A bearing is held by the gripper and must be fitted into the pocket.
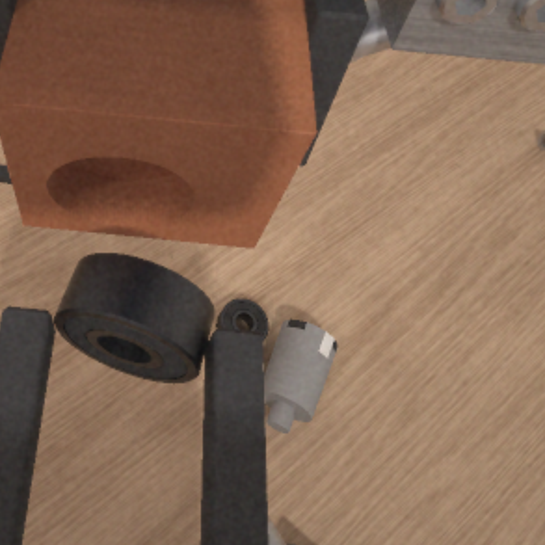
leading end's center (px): (143, 292)
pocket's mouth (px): (120, 195)
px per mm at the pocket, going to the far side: 3.5
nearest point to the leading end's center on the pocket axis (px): (111, 275)
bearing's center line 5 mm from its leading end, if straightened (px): (140, 332)

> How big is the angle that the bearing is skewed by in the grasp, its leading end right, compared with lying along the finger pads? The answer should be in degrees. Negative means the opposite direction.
14.0

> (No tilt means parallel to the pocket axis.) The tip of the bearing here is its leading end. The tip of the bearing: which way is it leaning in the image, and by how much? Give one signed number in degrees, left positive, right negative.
-14.0°

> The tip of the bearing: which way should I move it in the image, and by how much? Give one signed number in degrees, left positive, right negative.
14.0°

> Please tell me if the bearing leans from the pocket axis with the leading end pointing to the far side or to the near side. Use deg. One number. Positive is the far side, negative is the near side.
4.7

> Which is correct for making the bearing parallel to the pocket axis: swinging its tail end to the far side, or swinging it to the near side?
far side

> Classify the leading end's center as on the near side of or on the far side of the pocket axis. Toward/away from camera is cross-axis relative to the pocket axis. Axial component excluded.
far side
